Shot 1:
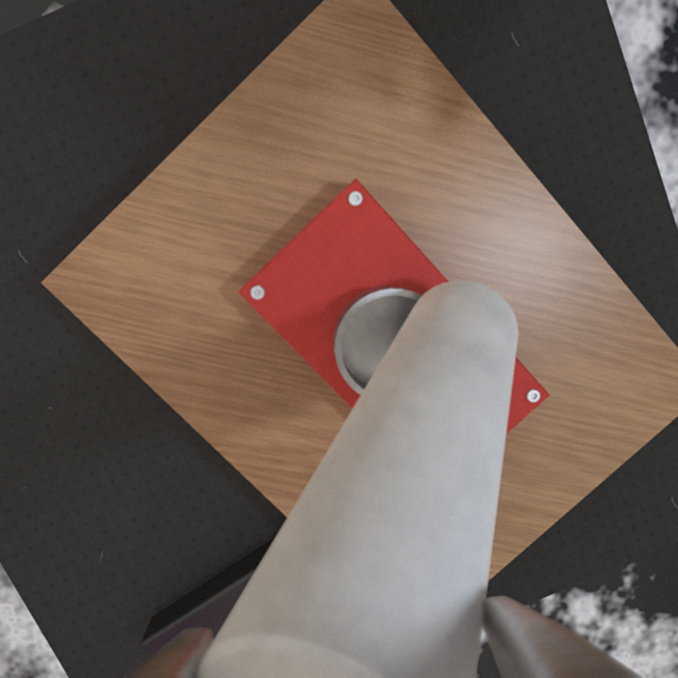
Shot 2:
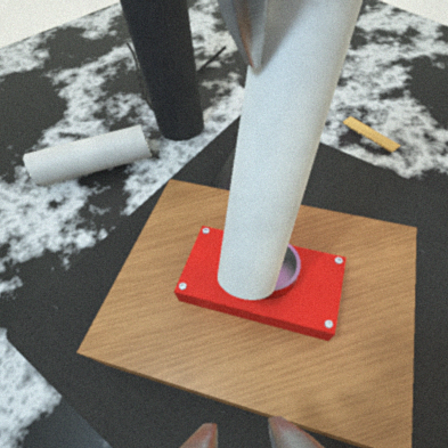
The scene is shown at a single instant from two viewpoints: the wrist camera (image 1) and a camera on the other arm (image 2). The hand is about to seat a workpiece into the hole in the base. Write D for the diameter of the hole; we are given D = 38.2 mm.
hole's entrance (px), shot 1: (393, 347)
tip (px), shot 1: (461, 331)
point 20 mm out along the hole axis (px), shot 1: (402, 357)
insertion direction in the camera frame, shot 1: [-0.05, -0.16, 0.99]
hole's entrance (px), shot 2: (269, 262)
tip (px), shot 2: (246, 279)
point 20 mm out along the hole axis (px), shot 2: (271, 247)
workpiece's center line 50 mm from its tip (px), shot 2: (262, 208)
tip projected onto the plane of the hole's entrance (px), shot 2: (246, 285)
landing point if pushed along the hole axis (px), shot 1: (455, 328)
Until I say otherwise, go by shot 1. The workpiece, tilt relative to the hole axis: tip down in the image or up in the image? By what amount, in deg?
up, 15 deg
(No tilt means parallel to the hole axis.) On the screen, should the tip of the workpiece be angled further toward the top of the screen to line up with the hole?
No
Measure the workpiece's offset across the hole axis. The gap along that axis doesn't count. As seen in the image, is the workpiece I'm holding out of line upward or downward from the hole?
upward
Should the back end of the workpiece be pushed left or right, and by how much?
Right, 22°
